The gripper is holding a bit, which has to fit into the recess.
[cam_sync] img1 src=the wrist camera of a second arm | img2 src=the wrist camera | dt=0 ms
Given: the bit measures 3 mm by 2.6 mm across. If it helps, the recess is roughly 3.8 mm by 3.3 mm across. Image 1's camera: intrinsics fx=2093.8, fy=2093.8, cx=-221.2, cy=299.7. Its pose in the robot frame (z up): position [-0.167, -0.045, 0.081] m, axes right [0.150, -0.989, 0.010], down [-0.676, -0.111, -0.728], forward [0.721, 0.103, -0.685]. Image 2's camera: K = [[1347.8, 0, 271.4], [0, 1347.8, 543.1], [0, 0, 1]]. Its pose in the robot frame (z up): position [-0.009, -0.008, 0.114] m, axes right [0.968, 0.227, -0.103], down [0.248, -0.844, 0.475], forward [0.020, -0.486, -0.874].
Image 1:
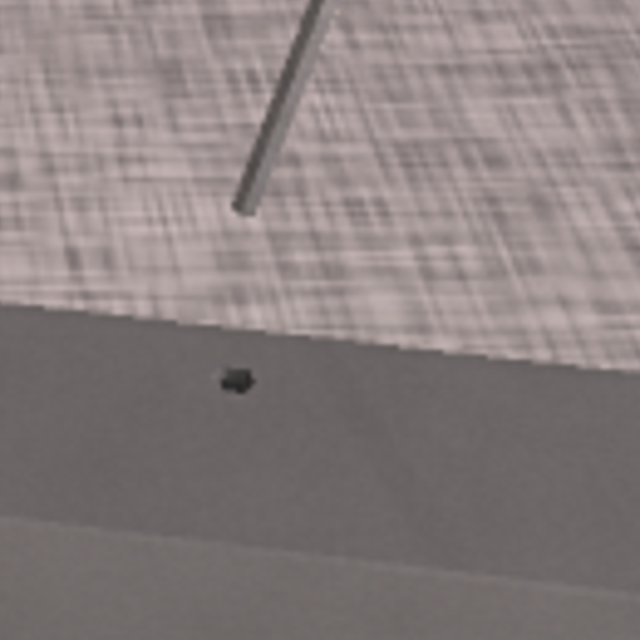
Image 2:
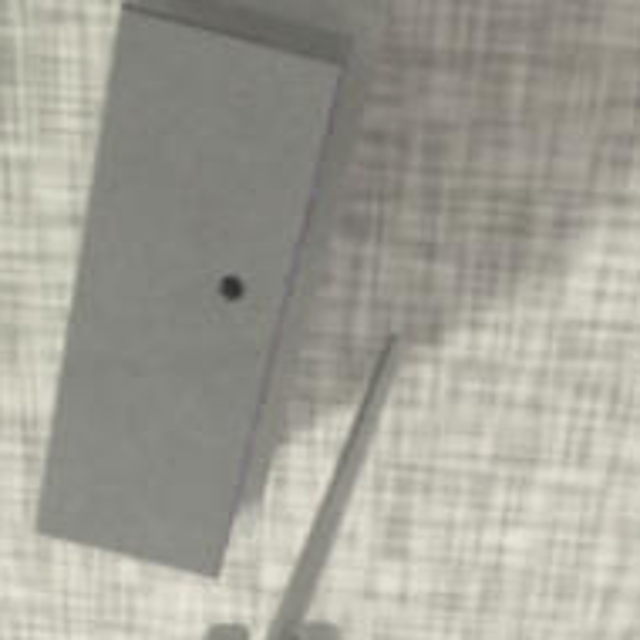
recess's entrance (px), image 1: x=235, y=379
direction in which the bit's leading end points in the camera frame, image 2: [0.23, -0.52, 0.82]
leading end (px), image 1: x=244, y=207
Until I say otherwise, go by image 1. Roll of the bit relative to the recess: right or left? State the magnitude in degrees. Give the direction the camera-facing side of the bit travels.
Unclear from this view: probably between 10° right and 46° right. A closer look or another angle would help.
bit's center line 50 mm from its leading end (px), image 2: x=324, y=531
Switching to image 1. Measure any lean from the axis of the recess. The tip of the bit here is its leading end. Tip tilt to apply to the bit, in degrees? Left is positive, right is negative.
-6°
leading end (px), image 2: x=397, y=341
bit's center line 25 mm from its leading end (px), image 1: x=312, y=31
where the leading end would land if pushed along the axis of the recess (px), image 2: x=398, y=336
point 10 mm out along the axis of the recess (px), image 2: x=222, y=311
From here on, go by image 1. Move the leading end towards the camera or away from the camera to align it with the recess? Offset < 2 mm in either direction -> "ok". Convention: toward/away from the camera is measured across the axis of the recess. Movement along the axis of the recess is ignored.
towards
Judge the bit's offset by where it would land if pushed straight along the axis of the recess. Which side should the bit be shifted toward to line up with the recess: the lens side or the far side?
the lens side
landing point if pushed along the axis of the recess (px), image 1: x=241, y=220
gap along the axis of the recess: 1.9 mm
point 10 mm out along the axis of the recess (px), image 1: x=252, y=304
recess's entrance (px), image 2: x=231, y=288
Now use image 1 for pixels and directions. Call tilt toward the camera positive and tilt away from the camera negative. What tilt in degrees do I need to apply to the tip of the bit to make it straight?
+6°
